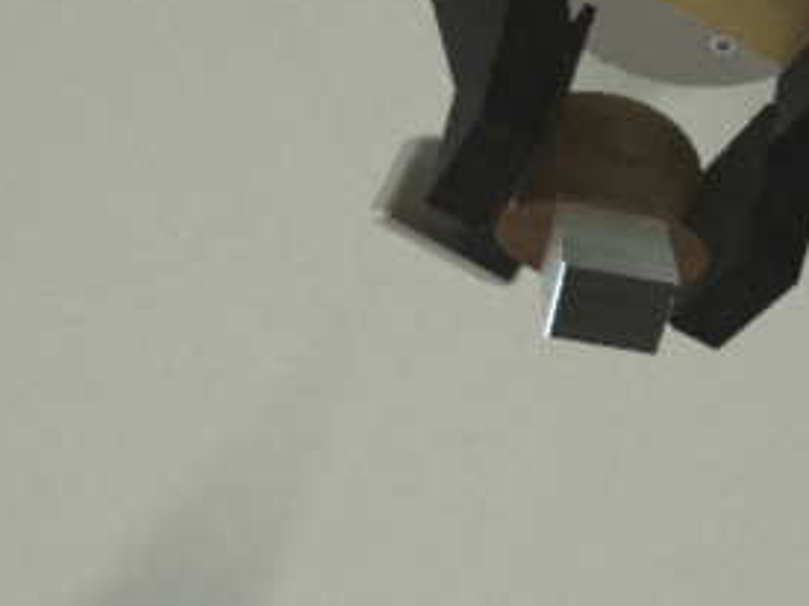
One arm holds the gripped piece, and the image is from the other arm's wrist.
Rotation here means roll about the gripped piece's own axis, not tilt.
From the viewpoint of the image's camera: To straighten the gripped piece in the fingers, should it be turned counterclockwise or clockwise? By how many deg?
Clockwise, 18 deg
